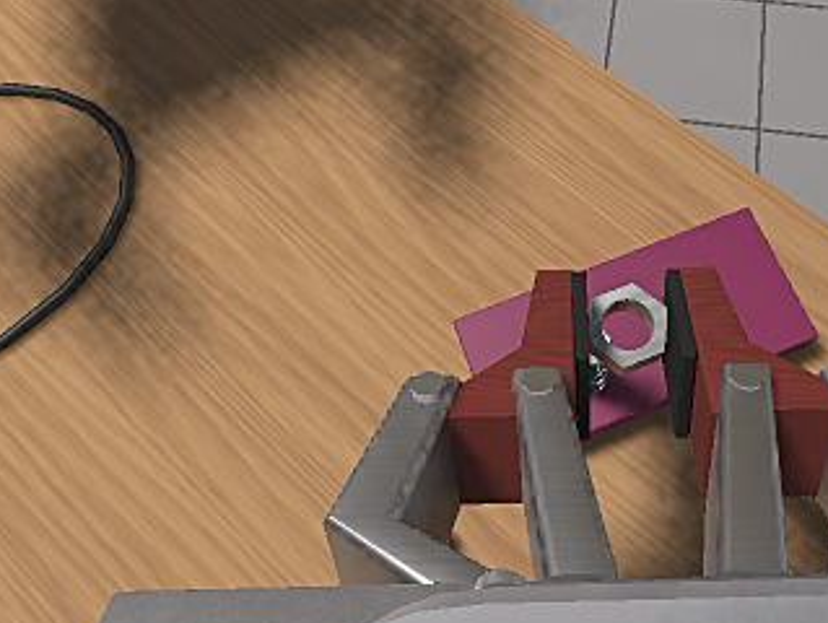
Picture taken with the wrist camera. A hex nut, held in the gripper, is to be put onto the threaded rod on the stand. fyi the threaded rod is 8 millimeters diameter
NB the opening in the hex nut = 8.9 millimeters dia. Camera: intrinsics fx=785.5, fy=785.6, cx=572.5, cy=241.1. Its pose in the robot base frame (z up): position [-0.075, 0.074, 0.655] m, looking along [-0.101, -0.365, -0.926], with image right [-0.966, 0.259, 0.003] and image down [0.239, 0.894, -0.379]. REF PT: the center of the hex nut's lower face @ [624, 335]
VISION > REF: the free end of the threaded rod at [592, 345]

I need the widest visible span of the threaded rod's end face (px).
39
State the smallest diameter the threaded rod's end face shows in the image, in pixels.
37
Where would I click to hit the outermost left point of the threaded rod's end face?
[573, 345]
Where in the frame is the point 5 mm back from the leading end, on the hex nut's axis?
[627, 327]
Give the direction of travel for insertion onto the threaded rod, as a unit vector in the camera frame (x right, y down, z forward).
[0.00, 0.38, 0.93]
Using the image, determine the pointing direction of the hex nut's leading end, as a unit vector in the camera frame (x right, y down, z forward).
[-0.02, 0.38, 0.93]
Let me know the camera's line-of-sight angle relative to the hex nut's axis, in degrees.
16.2
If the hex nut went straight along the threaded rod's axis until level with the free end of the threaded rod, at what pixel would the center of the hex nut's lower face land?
[618, 360]
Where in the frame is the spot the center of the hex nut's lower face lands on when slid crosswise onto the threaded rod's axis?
[595, 318]
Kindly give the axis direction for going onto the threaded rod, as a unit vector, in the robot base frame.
[0.00, 0.00, -1.00]
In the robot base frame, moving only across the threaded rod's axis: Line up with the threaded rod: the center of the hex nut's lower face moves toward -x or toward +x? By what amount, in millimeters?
4 mm +x
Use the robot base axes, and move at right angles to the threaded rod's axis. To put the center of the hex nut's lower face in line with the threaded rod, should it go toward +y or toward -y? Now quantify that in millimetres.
4 mm -y
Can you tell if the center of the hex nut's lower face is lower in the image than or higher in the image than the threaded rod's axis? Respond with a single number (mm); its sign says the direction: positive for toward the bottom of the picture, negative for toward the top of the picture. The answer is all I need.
+3
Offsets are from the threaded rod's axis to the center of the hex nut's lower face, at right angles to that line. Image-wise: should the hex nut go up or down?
Up
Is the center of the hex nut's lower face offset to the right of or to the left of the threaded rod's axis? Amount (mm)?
5 mm right
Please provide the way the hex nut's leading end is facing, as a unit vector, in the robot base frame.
[0.02, -0.01, -1.00]
